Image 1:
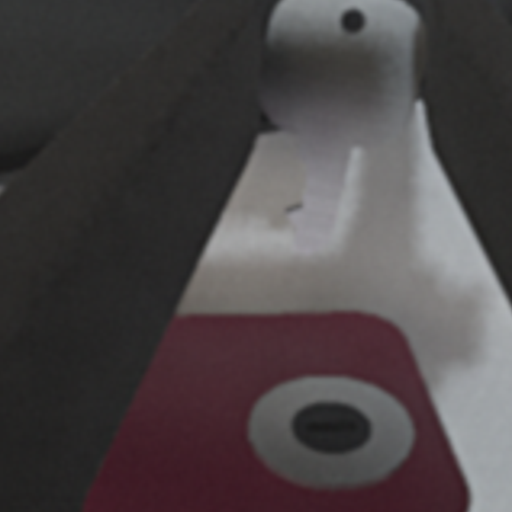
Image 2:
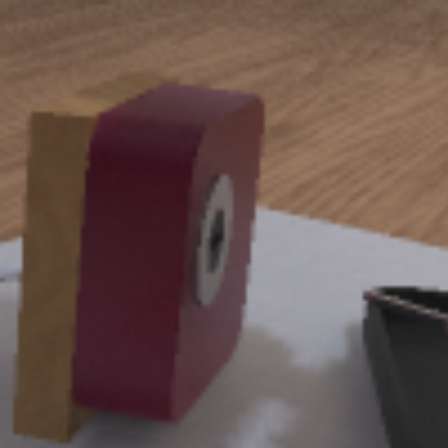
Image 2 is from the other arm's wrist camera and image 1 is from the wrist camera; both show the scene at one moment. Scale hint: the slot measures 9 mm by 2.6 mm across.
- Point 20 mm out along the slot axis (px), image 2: (306, 255)
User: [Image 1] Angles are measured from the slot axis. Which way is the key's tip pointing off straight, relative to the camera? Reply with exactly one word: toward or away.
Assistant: toward
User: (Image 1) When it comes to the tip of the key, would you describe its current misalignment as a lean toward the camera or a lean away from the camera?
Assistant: Toward
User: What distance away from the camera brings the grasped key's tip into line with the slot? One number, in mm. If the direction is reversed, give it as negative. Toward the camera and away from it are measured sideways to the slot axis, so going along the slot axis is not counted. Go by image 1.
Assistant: -6.6
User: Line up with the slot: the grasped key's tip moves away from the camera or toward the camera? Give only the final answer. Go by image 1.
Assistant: Toward
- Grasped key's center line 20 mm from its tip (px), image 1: (326, 139)
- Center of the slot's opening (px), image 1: (331, 426)
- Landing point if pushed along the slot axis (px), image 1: (292, 400)
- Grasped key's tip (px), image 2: (365, 294)
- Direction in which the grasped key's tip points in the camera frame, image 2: [-0.88, -0.35, 0.32]
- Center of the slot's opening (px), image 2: (215, 240)
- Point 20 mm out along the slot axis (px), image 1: (340, 340)
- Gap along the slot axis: 32.9 mm
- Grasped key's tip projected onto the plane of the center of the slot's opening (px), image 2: (218, 269)
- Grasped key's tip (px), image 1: (302, 251)
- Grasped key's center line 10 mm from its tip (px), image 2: (407, 308)
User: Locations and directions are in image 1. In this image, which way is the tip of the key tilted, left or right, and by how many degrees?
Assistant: Left, 7 degrees
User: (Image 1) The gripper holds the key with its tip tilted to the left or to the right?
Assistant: The tip is tilted to the left.
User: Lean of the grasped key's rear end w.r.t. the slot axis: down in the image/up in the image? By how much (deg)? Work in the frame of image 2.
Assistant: 8° down
